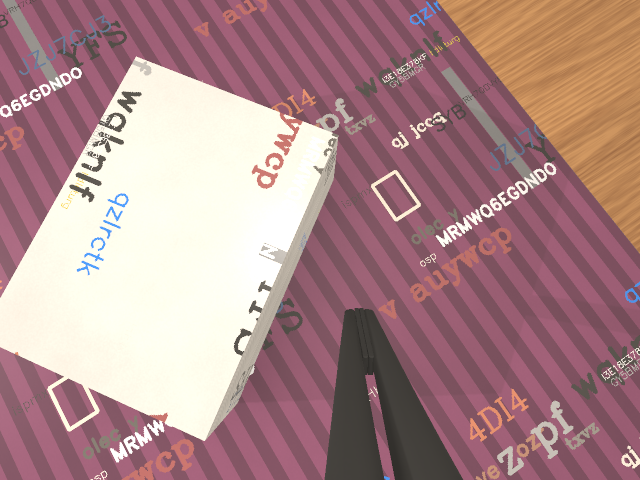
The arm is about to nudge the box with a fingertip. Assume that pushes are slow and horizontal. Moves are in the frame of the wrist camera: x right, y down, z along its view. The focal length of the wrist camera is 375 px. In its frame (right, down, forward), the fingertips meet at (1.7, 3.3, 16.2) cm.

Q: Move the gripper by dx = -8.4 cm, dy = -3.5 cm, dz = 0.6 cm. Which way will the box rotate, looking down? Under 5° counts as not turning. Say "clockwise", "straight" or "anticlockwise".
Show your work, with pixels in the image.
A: The push goes from (358, 315) to (170, 234).
In the image, it goes mostly left.
The center of mass is at (190, 242). Projected to the push's height, it's at (184, 239).
The push's line passes through the center of mass.
Pushing left, through the center of mass, slides it with almost no turn.
Answer: straight

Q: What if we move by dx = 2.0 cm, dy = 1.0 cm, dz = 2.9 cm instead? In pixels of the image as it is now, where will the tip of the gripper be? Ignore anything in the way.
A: (392, 324)

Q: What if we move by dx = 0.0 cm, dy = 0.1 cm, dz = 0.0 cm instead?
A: (358, 317)

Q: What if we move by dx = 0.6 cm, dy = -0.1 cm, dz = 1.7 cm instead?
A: (366, 305)

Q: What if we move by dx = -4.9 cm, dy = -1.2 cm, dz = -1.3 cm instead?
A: (238, 292)

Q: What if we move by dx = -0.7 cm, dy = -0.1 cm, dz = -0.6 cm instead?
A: (343, 315)

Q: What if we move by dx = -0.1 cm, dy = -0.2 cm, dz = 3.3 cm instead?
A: (350, 299)
